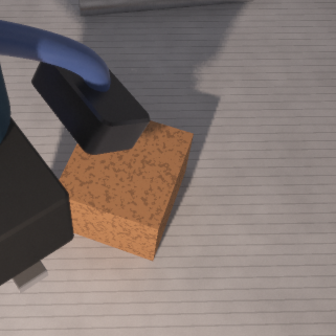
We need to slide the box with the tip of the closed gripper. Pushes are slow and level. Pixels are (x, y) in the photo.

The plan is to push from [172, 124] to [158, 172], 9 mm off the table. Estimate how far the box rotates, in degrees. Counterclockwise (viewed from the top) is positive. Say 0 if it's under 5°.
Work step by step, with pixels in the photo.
In the photo, it goes mostly down.
The center of mass is at [124, 181]. Projected to the push's height, it's at [124, 193].
The push's line passes right of the center of mass.
Pushing down, right of the center of mass, turns it clockwise.
Answer: -14
